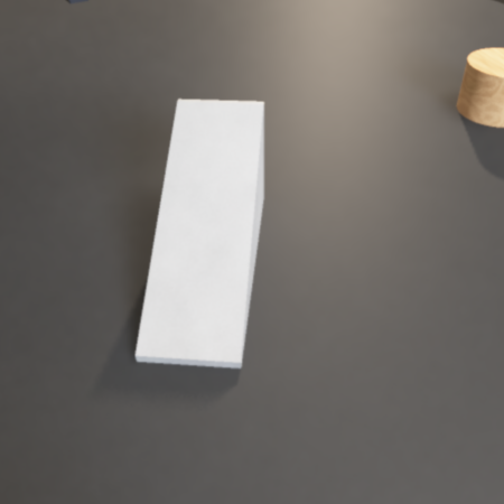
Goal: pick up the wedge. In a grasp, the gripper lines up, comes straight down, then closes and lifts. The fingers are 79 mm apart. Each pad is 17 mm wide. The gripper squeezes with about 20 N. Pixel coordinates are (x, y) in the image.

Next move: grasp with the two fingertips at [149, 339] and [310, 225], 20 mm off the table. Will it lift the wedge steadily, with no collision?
No.
